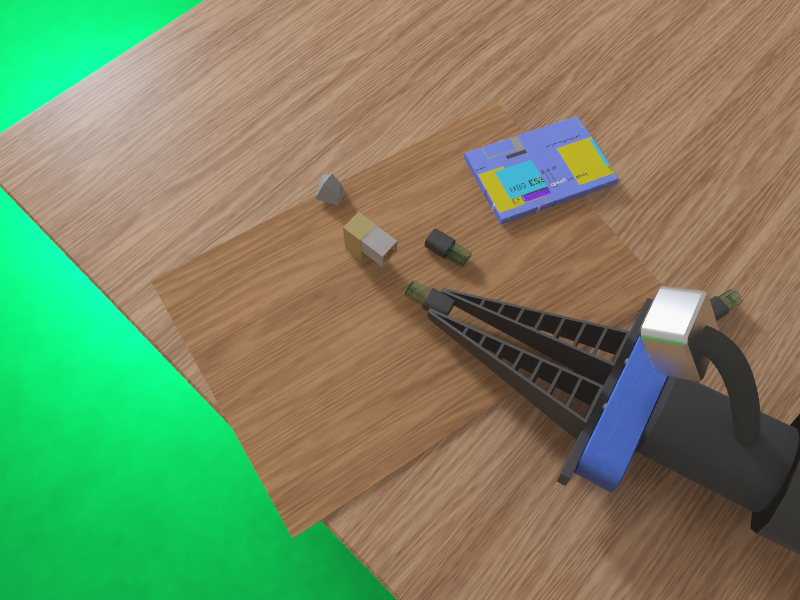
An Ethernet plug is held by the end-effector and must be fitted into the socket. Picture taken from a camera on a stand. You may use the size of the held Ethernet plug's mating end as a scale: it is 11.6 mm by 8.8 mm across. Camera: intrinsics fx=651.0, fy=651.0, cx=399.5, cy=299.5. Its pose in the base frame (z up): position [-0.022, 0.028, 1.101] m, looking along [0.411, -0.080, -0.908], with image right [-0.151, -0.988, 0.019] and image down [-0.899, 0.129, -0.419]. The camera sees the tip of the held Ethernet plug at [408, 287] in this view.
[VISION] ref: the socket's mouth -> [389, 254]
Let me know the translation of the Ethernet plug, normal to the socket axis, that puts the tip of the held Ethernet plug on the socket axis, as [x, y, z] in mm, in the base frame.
[5.9, -6.7, 6.9]

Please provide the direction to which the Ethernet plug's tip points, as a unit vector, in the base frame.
[0.64, 0.77, -0.01]

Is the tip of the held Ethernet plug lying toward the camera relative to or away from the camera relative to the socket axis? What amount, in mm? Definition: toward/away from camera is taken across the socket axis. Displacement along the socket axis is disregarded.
Can't tell exactly from this view: somewhere between 2.0 mm toward and 9.0 mm away. I'd look again from closer, or from another side.

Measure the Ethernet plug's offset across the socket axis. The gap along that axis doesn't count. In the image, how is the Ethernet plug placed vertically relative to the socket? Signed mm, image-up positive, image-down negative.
-10.9 mm

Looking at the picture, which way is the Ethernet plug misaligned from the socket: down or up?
Down

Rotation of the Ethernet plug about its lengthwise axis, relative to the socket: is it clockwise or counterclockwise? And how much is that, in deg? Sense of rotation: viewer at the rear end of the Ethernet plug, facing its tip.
Can't tell exactly from this view: probably between 21 degrees clockwise and 8 degrees counterclockwise. A closer look or another angle would help.

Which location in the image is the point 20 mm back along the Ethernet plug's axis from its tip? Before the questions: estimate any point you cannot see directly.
[433, 301]

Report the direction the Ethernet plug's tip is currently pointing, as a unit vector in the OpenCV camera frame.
[-0.86, -0.47, 0.21]

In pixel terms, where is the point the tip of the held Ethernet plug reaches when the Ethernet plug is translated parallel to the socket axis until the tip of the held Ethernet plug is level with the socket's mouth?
[381, 267]
